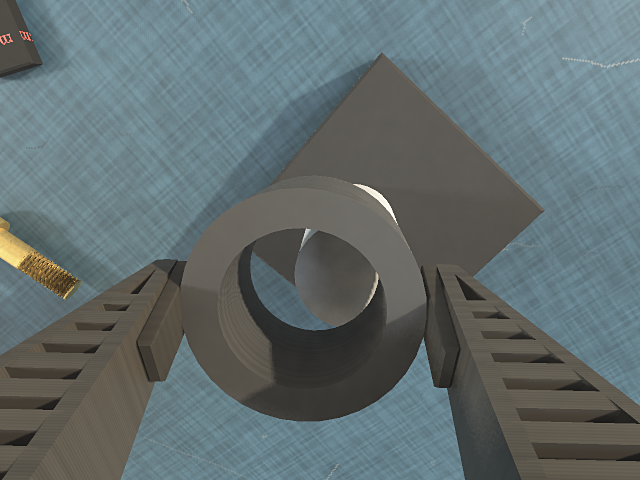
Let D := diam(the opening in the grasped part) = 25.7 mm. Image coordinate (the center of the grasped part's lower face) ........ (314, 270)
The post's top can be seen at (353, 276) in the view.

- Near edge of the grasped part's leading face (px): (319, 175)
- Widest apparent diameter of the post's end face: 118 px
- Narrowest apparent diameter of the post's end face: 109 px
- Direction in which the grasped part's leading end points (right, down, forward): [0.06, -0.22, 0.97]
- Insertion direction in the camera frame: [0.04, -0.31, 0.95]
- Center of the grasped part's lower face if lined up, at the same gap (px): (353, 282)
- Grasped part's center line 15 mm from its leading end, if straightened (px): (308, 304)
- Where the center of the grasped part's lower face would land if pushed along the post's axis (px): (315, 264)
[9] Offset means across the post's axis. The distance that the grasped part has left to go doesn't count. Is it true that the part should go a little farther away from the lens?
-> Yes
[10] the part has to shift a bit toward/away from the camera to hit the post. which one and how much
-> away, 2 mm
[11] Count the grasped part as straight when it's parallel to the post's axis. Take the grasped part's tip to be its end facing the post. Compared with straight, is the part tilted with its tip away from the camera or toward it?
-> It's tilted with its tip away from the camera.
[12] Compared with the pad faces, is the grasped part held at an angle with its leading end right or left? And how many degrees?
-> 2° right
